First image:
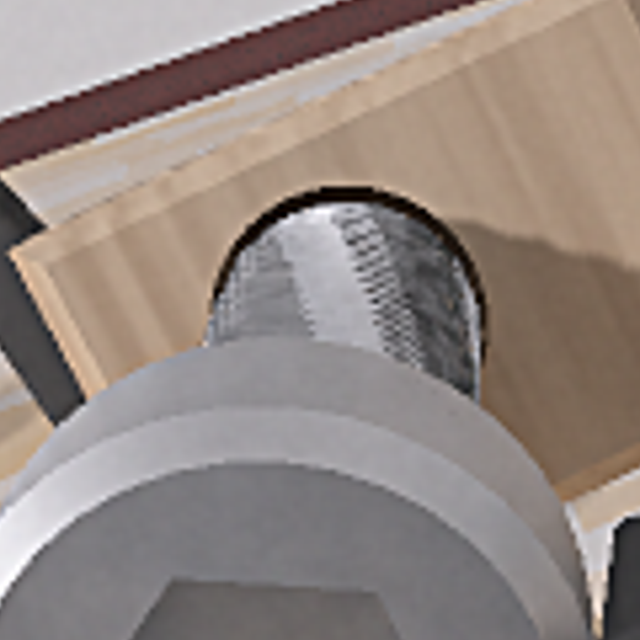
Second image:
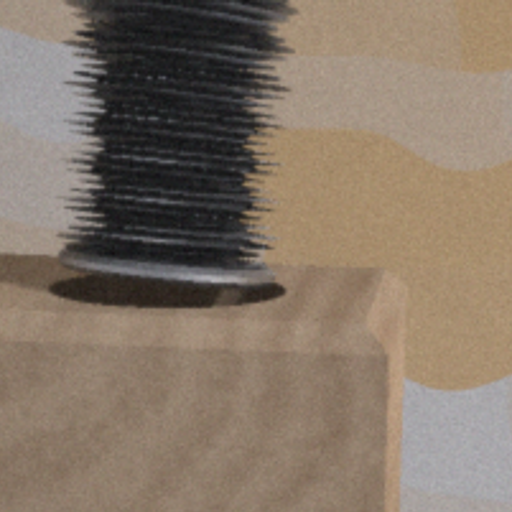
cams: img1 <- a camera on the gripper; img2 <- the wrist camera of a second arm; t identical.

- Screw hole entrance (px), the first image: (350, 324)
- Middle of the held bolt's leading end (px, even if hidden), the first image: (351, 325)
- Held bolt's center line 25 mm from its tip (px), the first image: (333, 416)
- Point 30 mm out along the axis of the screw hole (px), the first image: (342, 376)
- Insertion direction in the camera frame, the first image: [-0.16, -0.20, 0.97]
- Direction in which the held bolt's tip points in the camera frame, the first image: [-0.13, -0.30, 0.94]
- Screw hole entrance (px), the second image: (168, 288)
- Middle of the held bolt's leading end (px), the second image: (167, 275)
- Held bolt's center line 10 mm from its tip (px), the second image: (175, 130)
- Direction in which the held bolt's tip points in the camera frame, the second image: [-0.11, 0.95, 0.28]
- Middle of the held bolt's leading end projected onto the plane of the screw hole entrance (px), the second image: (167, 288)
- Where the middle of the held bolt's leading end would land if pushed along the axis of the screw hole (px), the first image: (352, 323)
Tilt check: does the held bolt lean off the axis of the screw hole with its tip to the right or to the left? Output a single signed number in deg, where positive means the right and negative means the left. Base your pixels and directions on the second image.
-5
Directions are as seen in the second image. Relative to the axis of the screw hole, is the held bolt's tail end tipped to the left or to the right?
Right
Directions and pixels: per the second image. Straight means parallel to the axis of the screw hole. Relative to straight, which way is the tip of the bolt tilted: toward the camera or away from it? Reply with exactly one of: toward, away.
toward
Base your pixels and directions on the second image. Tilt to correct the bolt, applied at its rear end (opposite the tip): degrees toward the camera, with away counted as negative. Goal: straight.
4°
